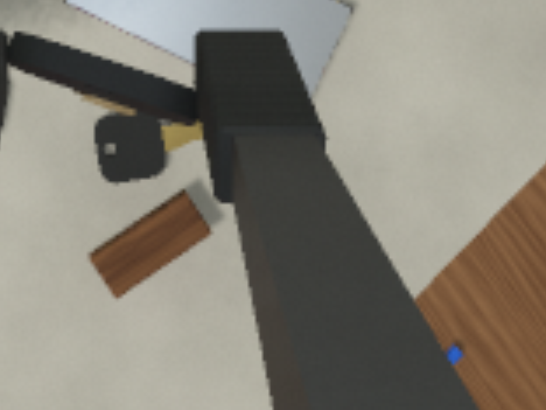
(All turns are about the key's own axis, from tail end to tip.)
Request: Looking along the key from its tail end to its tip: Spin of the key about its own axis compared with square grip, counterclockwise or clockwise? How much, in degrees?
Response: clockwise, 18 degrees
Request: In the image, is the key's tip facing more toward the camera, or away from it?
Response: away
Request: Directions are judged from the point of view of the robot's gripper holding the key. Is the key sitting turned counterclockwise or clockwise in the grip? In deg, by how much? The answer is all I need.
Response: clockwise, 18 degrees
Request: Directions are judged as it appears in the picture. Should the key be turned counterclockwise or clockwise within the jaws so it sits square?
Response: counterclockwise
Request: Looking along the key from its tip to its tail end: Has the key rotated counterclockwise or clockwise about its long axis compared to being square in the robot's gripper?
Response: counterclockwise
